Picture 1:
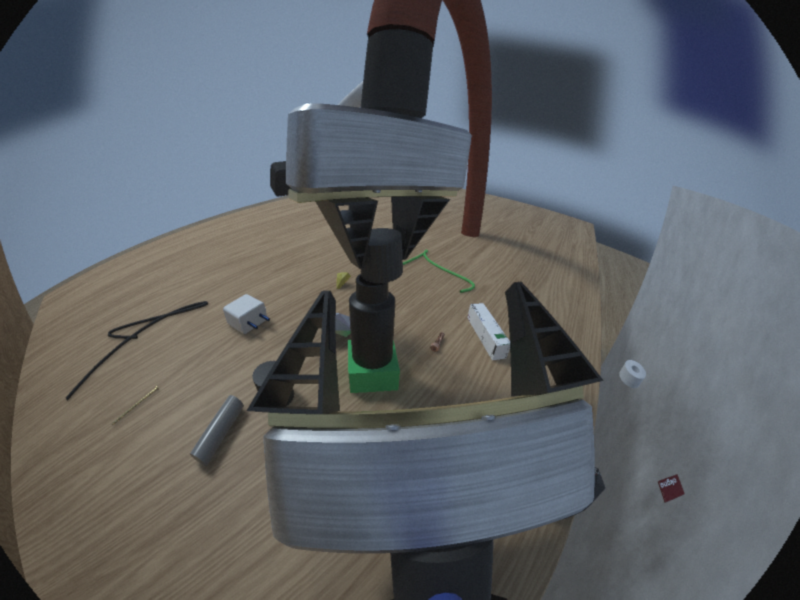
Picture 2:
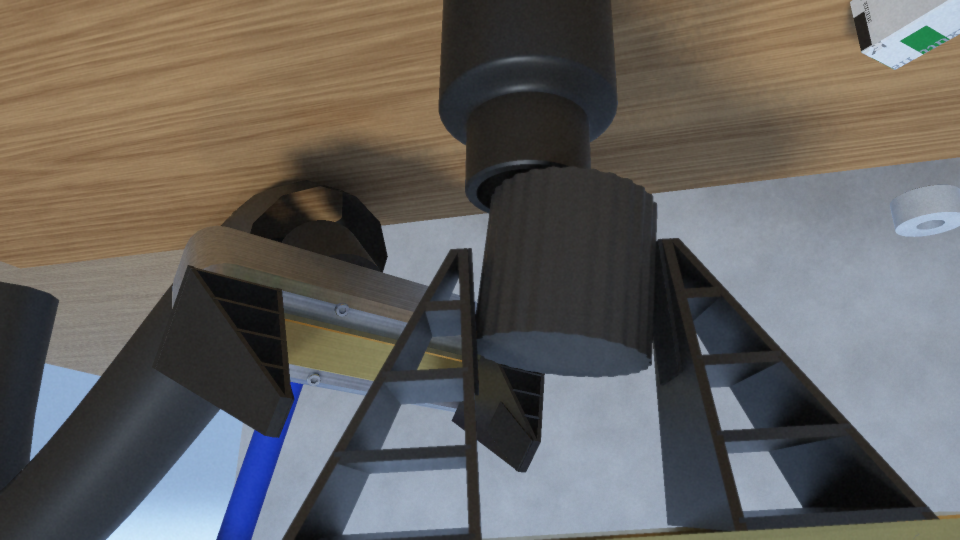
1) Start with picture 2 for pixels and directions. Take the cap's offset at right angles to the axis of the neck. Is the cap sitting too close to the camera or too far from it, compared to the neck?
Too far
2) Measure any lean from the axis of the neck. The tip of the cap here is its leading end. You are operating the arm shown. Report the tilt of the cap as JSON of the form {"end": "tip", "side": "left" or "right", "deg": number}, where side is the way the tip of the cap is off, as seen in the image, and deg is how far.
{"end": "tip", "side": "right", "deg": 6}
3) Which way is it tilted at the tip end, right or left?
right
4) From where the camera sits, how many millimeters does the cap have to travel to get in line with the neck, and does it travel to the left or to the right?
9 mm, to the left
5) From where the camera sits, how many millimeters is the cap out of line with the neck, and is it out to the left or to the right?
9 mm, to the right
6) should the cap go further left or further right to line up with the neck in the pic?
further left
